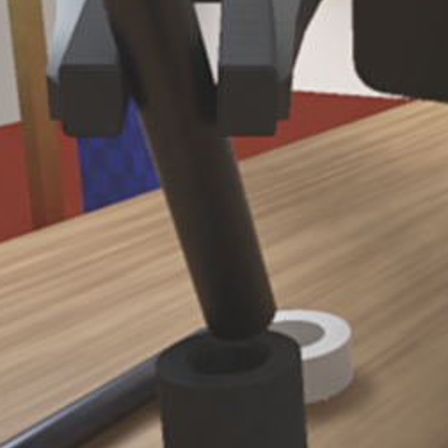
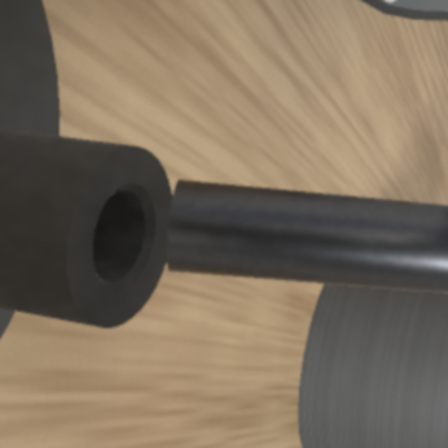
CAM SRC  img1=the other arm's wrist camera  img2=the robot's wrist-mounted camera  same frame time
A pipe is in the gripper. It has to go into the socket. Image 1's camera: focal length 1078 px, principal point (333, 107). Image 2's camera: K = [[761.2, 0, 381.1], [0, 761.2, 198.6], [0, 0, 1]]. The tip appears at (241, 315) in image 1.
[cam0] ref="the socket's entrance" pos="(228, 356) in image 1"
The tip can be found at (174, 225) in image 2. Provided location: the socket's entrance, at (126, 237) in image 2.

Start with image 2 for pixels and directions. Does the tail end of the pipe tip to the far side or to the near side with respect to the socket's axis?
Far side

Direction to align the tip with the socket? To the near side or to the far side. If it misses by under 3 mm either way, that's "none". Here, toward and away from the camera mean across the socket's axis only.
none

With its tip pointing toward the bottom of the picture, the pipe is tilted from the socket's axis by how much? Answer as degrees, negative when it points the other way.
4.1

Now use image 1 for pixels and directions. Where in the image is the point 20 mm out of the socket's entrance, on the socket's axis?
(216, 197)

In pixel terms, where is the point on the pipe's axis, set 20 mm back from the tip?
(201, 182)

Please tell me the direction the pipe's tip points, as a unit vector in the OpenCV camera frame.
[0.17, 0.83, 0.52]

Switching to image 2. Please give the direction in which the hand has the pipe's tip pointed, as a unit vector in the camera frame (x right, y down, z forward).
[-0.99, -0.09, -0.14]

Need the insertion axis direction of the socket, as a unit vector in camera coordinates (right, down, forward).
[-0.96, -0.13, 0.24]

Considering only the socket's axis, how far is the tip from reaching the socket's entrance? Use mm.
5 mm

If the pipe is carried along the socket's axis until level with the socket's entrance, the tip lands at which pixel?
(125, 217)

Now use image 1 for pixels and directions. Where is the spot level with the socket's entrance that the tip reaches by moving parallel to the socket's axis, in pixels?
(244, 356)

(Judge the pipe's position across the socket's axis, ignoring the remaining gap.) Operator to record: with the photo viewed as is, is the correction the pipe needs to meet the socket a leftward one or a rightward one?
Leftward

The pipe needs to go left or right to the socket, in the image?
Left

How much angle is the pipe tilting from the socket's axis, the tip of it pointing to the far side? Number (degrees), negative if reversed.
19.9

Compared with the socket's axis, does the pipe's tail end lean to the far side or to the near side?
Near side
